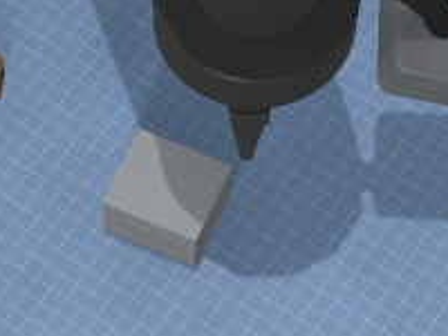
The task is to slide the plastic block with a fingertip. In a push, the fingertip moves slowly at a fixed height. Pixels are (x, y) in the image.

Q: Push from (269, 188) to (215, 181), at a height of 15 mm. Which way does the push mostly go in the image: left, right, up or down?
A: left

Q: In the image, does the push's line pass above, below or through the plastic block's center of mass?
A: Above it

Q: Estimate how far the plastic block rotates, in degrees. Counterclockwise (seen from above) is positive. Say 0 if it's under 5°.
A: 9
